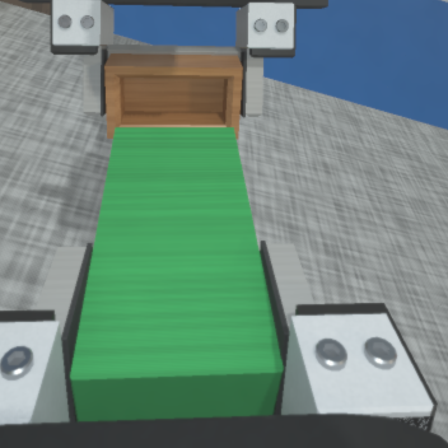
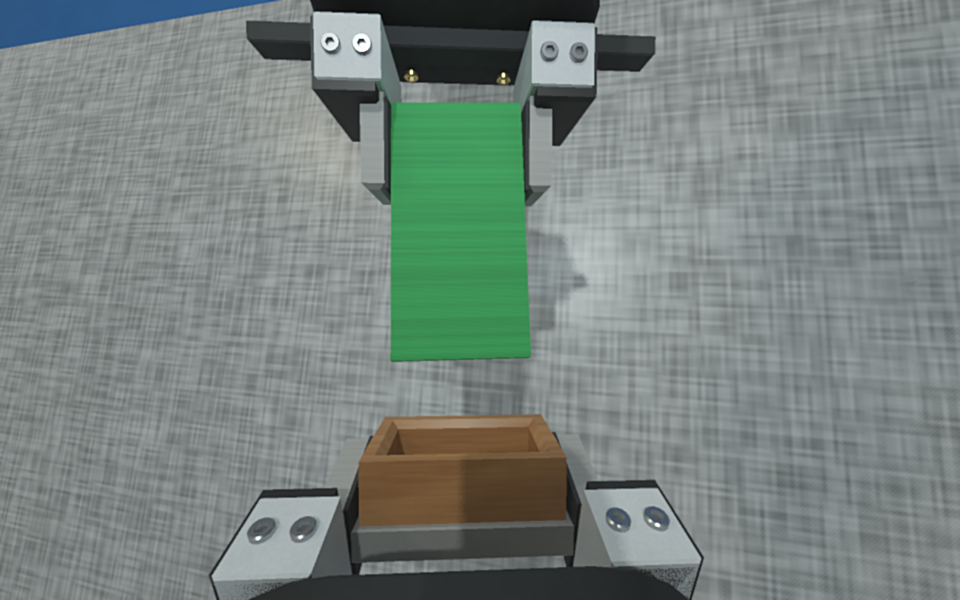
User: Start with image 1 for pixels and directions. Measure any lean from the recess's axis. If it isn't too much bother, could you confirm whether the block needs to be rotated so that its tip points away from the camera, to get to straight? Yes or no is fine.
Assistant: Yes
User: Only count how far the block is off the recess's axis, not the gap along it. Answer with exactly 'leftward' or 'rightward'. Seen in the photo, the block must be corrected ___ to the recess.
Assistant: leftward
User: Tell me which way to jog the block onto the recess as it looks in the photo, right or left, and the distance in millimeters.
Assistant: Left, 1 millimeter
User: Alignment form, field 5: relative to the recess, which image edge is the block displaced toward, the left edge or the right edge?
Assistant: Right edge
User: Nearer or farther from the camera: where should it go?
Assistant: nearer
